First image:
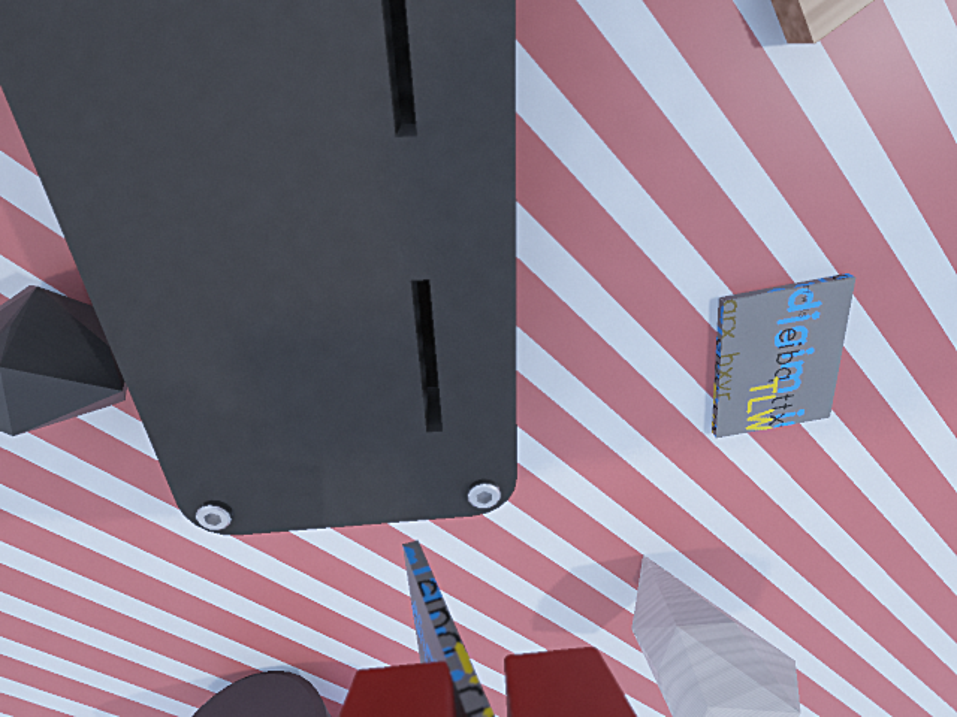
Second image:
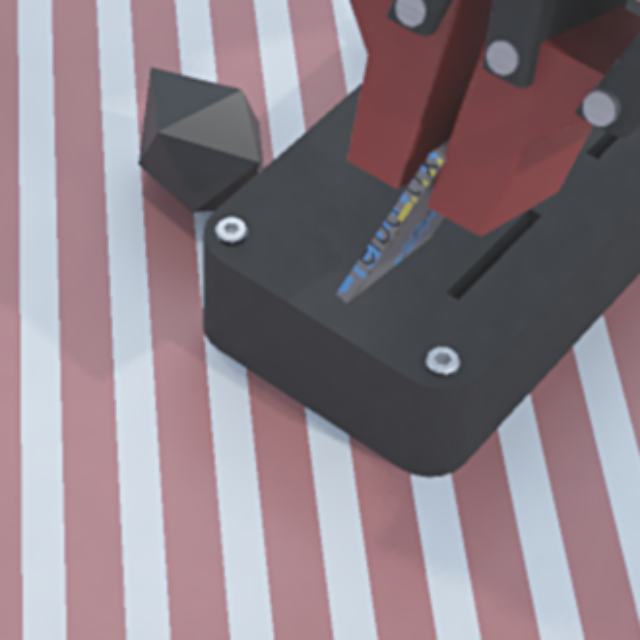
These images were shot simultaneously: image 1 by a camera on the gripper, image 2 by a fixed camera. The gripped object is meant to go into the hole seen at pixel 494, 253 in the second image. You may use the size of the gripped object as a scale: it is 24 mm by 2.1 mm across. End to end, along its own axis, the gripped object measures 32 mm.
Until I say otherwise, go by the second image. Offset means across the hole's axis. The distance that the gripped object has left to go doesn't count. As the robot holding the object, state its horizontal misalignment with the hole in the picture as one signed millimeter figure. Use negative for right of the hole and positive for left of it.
+17 mm
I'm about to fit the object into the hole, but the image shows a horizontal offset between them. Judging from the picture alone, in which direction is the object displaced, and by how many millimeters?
Left, 17 mm.
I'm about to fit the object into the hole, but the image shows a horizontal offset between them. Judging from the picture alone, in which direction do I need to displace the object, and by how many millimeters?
Right, 17 mm.
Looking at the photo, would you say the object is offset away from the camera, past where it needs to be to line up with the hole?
No
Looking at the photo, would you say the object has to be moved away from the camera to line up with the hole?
Yes
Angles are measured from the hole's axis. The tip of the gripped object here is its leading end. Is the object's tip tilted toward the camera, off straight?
Yes.
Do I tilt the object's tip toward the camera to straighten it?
No.
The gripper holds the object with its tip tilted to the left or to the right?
The tip is tilted to the left.
